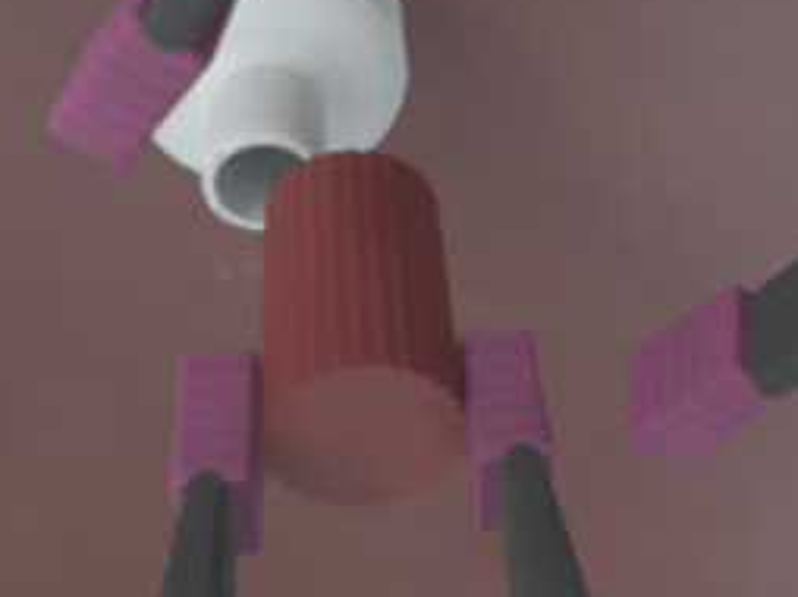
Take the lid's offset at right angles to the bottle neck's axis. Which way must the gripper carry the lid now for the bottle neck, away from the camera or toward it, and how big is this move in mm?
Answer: Away from the camera, 3 mm.
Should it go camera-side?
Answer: No.
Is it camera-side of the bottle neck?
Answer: Yes.
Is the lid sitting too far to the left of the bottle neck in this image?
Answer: No
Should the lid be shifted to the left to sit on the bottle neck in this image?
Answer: Yes
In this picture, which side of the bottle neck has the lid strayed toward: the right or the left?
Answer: It has strayed toward the right.
